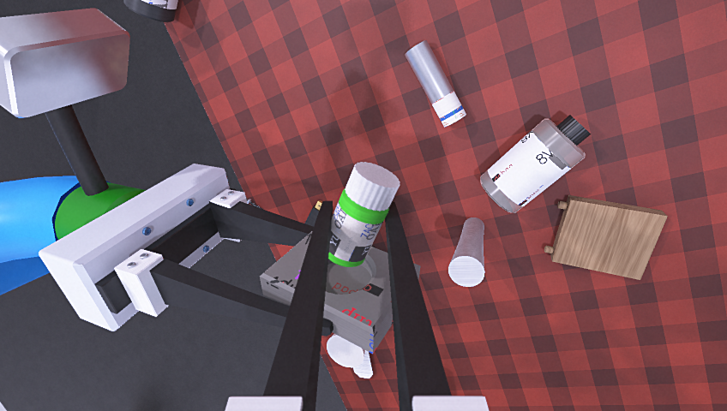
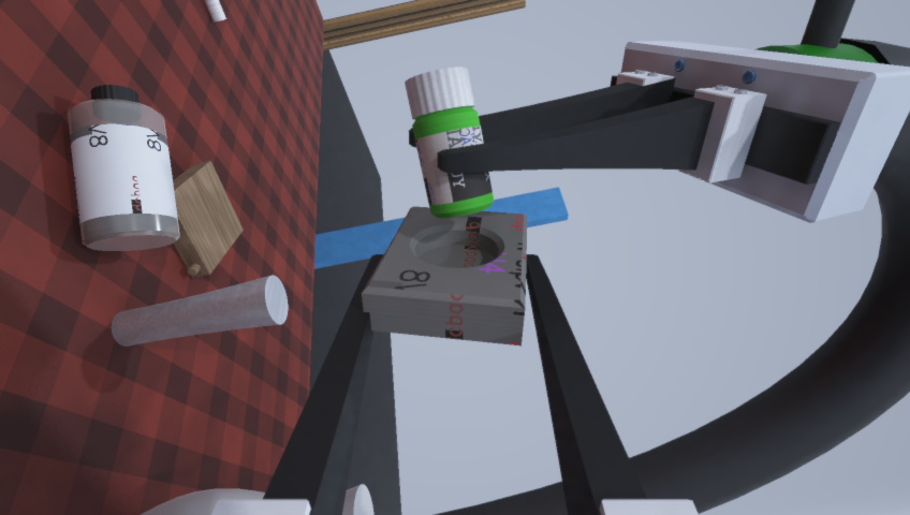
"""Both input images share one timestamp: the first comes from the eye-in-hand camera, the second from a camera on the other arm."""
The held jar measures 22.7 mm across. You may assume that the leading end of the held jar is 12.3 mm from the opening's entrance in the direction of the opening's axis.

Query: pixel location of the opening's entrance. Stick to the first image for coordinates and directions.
(342, 269)

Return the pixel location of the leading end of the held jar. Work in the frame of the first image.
(341, 254)

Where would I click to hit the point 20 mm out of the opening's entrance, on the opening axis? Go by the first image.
(342, 239)

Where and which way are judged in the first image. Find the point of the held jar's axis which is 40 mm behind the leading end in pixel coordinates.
(372, 186)

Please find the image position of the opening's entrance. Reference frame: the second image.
(457, 243)

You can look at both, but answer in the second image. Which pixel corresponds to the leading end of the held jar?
(463, 212)

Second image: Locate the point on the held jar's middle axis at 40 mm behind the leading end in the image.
(440, 96)

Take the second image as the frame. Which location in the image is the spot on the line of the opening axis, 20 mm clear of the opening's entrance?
(457, 192)

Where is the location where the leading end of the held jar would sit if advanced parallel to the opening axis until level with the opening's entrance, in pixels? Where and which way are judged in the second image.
(462, 243)

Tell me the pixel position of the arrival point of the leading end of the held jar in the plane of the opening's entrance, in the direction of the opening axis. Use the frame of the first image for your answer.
(342, 272)

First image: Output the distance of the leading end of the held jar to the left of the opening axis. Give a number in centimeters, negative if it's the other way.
0.0

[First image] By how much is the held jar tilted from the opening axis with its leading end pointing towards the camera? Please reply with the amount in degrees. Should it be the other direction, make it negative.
3

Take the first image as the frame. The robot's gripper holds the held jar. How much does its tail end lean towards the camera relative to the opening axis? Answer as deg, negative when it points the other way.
-3

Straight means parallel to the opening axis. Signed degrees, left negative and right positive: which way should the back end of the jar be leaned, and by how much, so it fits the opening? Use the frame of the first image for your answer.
-21°

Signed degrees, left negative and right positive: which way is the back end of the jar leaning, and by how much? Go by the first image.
+21°

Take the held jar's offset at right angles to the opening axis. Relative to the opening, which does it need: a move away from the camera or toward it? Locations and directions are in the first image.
away

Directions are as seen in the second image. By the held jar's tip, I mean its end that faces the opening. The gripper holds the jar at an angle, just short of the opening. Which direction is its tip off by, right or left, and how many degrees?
Right, 12 degrees

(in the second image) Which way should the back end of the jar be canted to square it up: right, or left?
It should be canted right.
